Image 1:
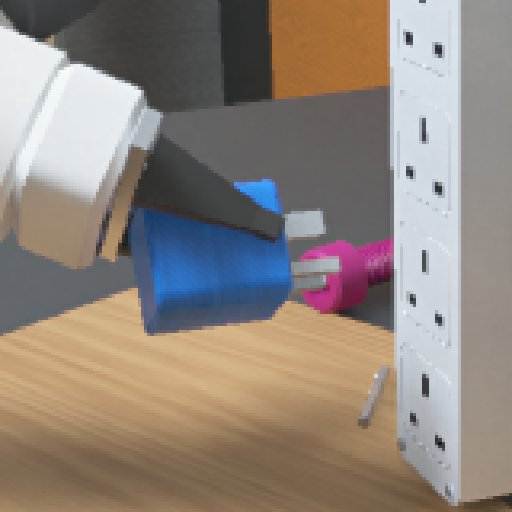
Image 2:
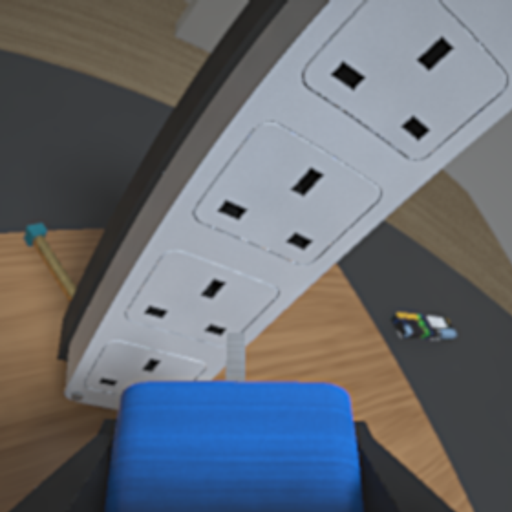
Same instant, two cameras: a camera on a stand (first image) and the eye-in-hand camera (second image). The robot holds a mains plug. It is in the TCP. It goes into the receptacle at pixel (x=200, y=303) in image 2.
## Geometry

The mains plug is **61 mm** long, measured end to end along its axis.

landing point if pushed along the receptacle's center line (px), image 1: (421, 230)
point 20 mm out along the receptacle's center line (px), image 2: (204, 355)
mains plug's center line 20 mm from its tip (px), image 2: (234, 434)
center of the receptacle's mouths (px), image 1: (424, 282)
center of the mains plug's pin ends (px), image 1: (326, 245)
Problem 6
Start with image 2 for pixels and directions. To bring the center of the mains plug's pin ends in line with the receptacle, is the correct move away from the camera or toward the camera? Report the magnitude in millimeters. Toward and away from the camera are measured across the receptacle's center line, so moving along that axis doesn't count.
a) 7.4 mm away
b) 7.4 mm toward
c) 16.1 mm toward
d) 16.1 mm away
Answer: d
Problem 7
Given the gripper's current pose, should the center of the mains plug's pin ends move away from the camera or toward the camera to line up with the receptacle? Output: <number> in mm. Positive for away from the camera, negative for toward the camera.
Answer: 16.1
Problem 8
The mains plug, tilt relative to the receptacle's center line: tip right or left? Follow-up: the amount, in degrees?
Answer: right, 5°
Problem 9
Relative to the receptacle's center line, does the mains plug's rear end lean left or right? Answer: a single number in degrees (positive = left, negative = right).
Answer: 5
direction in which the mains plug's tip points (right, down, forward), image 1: [0.97, -0.12, 0.21]
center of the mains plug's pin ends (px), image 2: (235, 362)
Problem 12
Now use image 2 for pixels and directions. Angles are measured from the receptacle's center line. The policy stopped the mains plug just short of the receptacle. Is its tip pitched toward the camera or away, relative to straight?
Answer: Its tip is pitched away from the camera.
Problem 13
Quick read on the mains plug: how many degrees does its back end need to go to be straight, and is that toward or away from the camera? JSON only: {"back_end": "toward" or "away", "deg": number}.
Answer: {"back_end": "away", "deg": 3}
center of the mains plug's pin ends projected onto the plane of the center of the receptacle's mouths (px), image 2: (225, 264)
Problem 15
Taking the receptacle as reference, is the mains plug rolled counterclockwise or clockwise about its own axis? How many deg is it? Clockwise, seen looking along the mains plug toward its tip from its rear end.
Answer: counterclockwise, 32°
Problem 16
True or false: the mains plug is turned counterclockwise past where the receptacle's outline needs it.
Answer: True
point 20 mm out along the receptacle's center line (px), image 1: (370, 292)
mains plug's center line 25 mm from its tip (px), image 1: (251, 254)
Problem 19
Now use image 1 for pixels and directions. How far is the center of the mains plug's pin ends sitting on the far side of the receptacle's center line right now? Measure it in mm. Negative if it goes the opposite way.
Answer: -4.3
